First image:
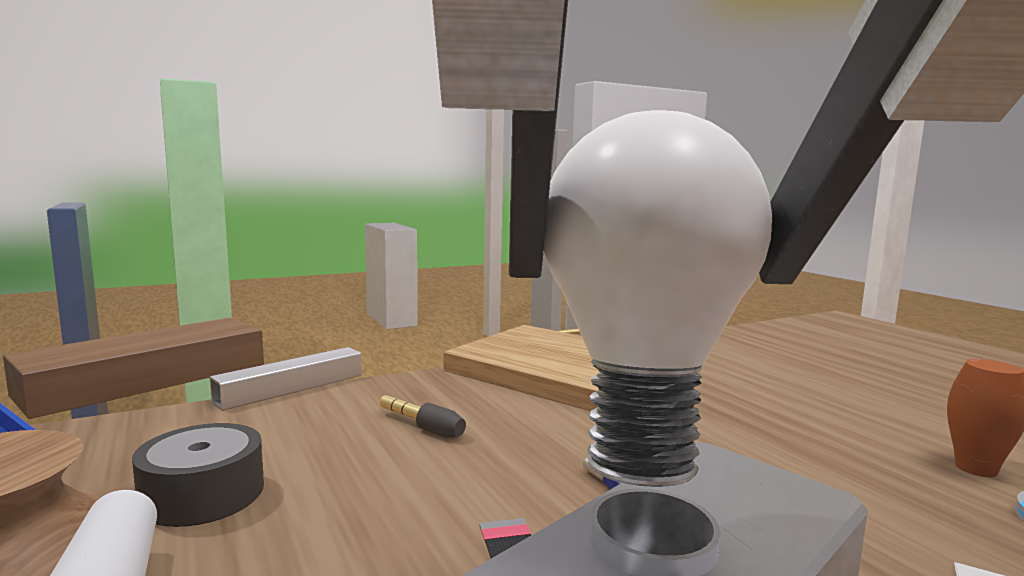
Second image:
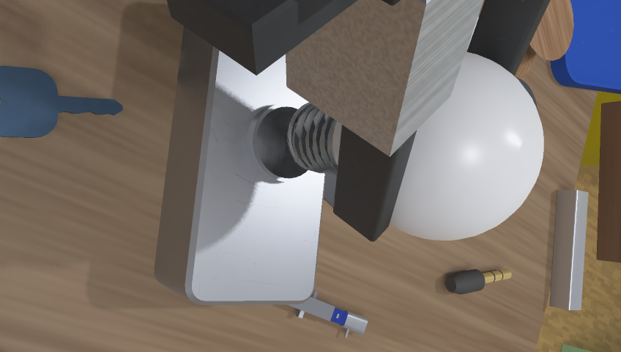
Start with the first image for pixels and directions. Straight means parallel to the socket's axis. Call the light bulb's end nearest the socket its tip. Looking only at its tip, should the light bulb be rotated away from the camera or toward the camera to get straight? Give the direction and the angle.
Away from the camera, 8°

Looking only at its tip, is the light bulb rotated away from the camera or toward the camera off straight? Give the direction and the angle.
Toward the camera, 8°

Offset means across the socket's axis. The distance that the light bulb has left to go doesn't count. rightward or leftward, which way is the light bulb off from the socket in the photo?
leftward

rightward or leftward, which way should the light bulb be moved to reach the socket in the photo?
rightward

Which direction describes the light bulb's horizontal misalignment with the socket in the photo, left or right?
Left
